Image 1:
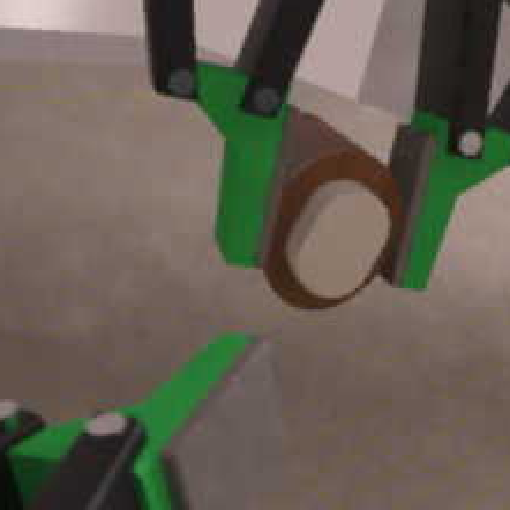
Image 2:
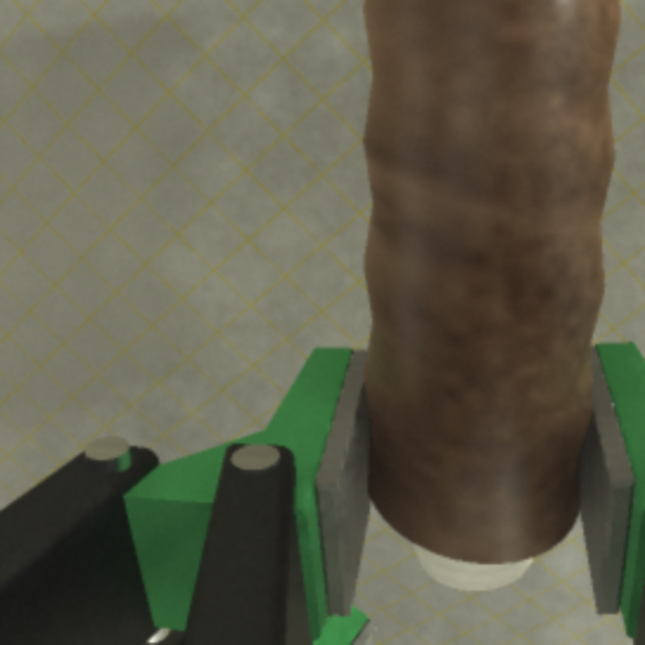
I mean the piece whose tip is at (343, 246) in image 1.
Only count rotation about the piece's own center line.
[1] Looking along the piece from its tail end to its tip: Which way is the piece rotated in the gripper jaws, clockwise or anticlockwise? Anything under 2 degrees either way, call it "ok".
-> Anticlockwise
